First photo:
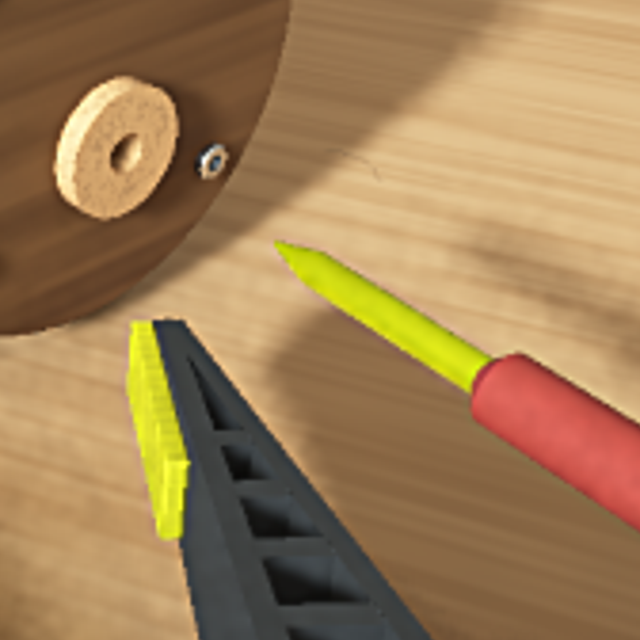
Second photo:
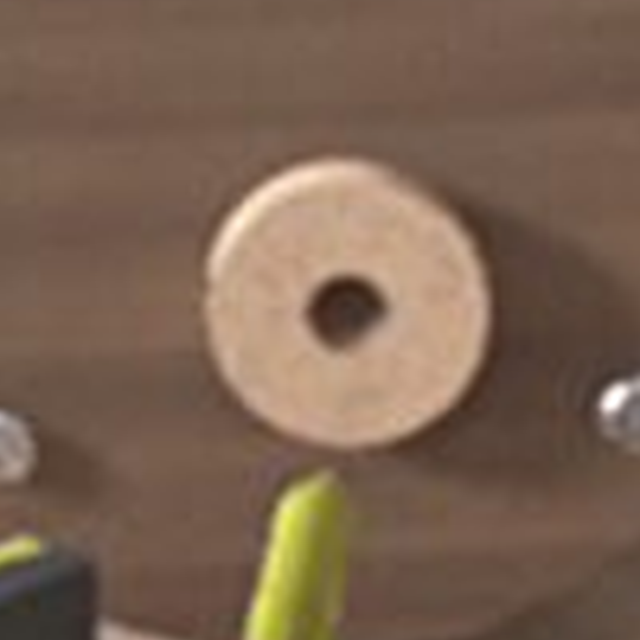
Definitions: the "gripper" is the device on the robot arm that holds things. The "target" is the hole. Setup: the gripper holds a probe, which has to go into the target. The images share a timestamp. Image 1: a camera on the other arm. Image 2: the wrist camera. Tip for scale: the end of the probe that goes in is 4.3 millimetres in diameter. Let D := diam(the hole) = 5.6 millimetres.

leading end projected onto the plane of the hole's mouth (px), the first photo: x=118, y=156
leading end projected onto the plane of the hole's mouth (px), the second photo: x=327, y=314
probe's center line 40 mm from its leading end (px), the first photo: x=555, y=423
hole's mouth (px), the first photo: x=126, y=153
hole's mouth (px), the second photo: x=347, y=314
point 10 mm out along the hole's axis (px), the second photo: x=349, y=370
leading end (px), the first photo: x=275, y=243
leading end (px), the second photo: x=328, y=476
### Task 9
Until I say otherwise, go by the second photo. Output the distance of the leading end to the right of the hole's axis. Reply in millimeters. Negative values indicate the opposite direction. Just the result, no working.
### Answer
-1
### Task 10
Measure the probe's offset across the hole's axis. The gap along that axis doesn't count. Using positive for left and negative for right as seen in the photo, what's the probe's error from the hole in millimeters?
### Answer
+1 mm
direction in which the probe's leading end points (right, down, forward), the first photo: [-0.54, -0.50, 0.68]
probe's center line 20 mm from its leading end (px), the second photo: x=294, y=617
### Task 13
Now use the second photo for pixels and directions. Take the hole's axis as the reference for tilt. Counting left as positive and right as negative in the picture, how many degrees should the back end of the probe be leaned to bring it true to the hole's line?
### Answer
-6°
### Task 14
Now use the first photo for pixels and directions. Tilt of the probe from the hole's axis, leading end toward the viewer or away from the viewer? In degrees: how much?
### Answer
away, 5 degrees
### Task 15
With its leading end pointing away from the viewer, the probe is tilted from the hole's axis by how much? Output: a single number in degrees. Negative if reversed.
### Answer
+5
